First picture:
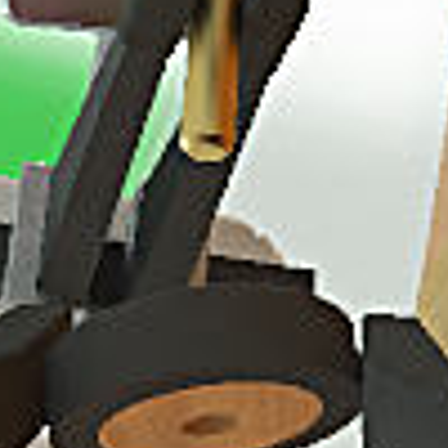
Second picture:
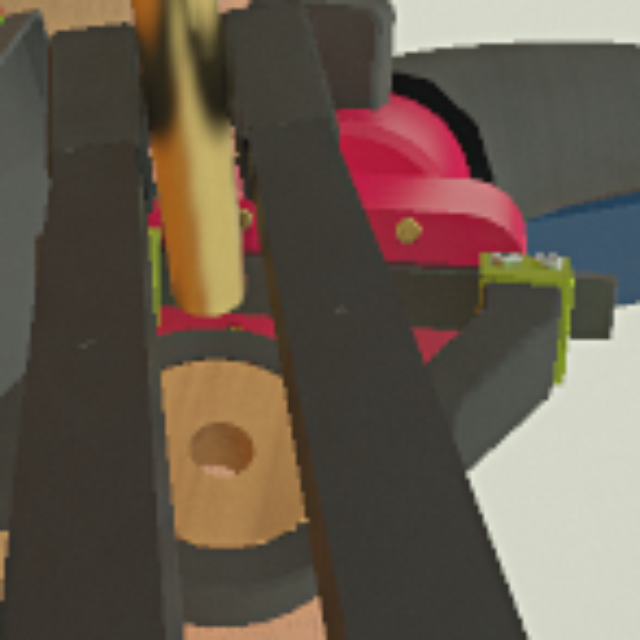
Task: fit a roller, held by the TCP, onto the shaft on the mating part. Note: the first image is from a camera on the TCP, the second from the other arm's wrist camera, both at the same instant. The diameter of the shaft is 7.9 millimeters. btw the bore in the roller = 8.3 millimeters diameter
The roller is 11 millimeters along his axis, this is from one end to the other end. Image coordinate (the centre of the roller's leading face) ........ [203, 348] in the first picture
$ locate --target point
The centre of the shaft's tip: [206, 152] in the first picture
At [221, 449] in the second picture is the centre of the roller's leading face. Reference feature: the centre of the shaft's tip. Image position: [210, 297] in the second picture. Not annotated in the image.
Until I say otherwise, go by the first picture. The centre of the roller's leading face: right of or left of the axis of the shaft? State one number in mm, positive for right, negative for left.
+2
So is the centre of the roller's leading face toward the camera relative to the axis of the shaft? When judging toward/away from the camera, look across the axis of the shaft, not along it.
yes
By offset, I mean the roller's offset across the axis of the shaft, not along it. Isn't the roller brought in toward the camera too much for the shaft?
Yes
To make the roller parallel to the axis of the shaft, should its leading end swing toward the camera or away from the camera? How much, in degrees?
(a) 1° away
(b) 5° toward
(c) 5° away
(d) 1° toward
b
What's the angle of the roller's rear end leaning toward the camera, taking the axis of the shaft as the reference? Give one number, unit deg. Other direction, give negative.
+5
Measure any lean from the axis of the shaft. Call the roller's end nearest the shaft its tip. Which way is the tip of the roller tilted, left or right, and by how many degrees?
Left, 10 degrees
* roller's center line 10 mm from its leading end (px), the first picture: [211, 419]
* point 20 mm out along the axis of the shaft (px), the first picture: [196, 280]
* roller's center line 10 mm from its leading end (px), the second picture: [215, 488]
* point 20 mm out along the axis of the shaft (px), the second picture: [224, 414]
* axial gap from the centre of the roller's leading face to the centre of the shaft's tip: 31 mm
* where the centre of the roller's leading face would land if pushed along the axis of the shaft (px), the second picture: [199, 275]
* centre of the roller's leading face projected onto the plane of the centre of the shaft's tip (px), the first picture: [217, 143]
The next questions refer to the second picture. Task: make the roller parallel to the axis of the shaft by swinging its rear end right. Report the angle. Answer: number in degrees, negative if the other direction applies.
+9
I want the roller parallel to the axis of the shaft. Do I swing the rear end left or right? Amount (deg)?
right, 9°
